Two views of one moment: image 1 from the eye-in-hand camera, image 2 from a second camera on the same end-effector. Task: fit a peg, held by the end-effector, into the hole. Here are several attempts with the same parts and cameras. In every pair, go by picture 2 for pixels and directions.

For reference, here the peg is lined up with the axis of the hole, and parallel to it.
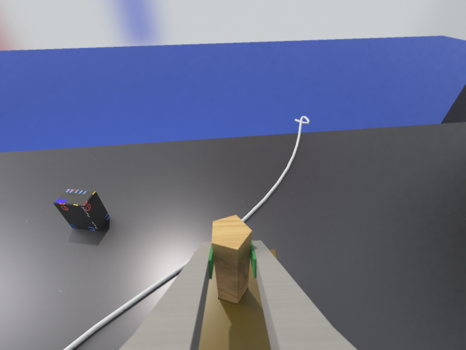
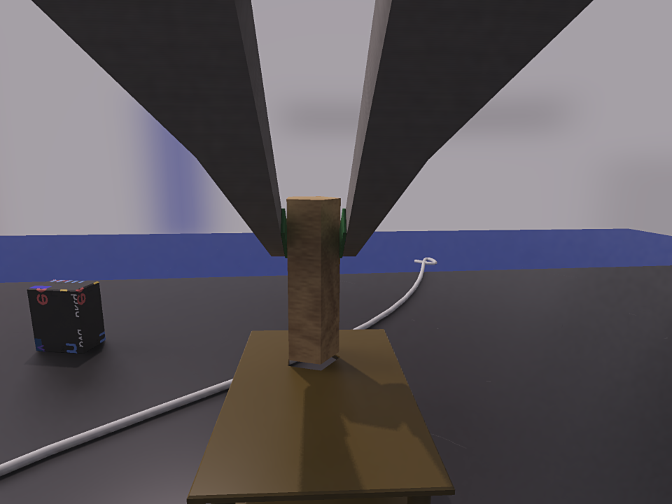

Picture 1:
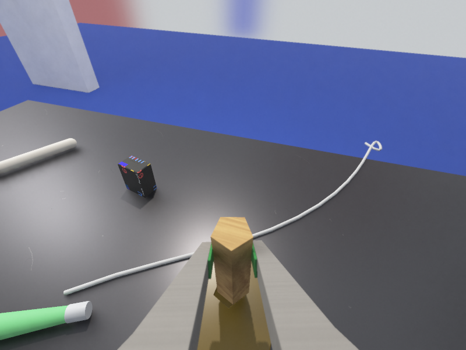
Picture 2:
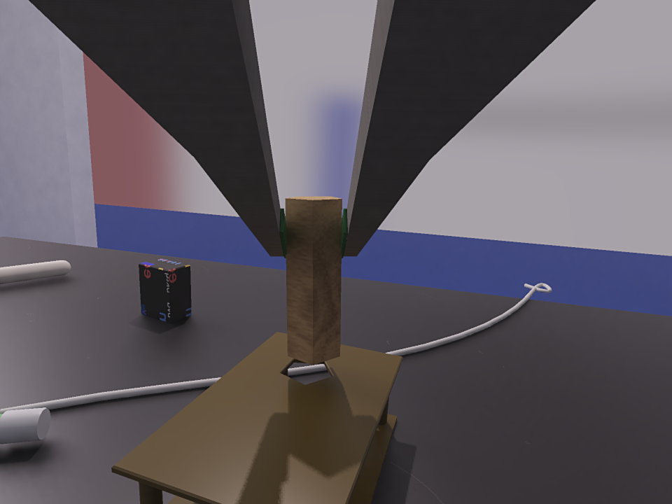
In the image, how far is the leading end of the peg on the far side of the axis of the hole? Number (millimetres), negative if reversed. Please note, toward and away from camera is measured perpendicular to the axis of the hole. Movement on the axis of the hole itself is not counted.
-1
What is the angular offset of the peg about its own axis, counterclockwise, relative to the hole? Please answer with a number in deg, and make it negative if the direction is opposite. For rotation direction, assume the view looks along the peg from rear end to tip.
1
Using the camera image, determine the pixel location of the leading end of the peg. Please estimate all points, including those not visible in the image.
[314, 352]
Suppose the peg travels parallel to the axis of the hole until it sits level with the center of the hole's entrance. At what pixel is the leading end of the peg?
[313, 371]

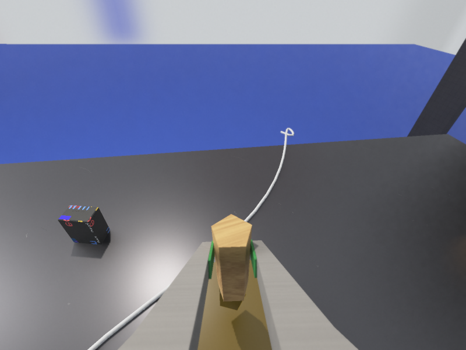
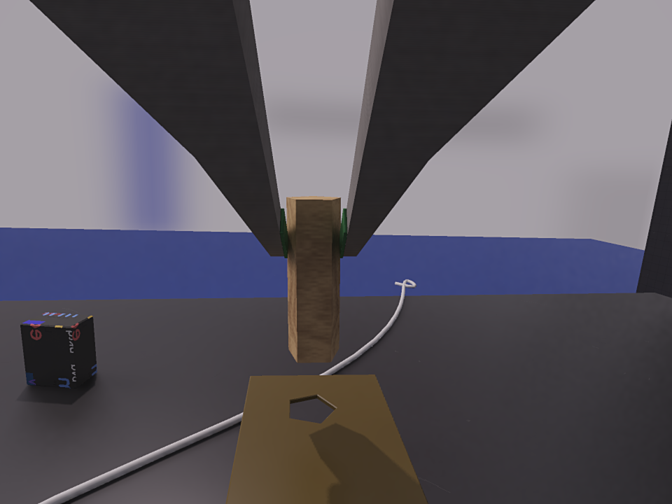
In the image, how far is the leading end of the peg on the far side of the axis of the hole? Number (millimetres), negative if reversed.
-5
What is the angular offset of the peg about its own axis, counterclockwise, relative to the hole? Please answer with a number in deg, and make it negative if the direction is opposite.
15
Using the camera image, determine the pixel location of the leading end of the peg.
[314, 352]
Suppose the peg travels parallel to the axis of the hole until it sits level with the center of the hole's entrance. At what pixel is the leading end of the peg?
[311, 416]

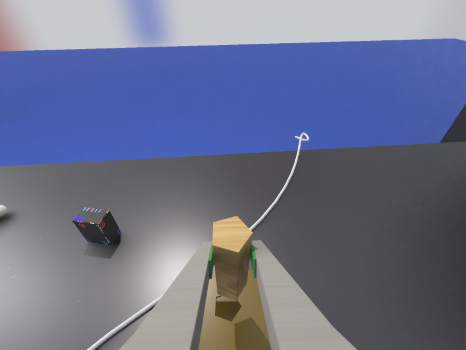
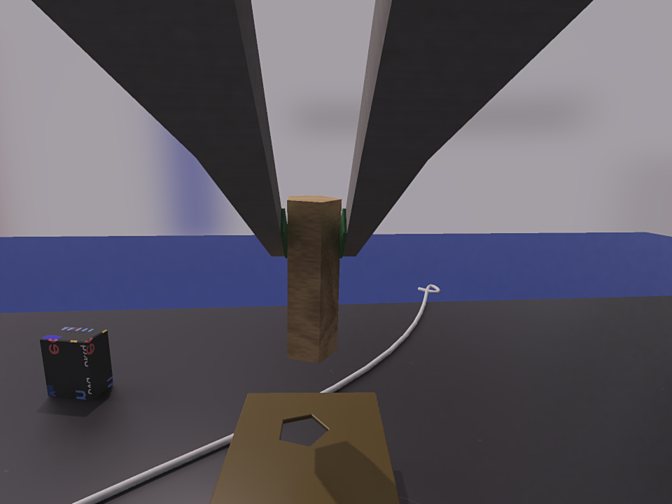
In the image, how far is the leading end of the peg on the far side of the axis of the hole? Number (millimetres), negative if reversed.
1
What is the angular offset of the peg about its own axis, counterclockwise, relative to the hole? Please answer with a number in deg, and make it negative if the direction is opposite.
2
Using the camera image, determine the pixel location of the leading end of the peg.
[310, 350]
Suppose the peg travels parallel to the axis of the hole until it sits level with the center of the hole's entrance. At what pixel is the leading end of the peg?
[310, 427]

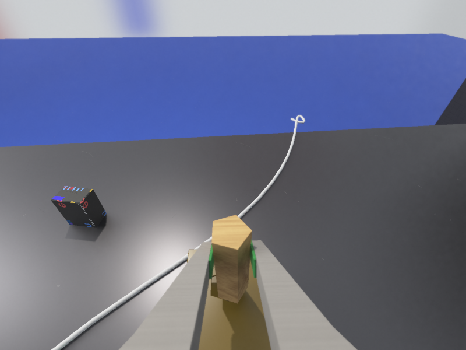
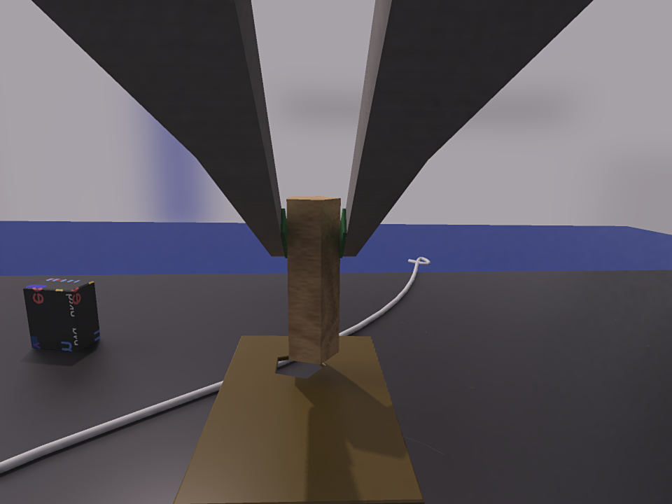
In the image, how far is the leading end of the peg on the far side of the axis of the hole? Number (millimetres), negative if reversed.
-4
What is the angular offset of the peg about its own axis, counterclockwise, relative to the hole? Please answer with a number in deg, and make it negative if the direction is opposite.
0
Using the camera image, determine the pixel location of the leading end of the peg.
[311, 352]
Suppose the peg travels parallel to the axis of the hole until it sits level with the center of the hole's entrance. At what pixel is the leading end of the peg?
[311, 370]
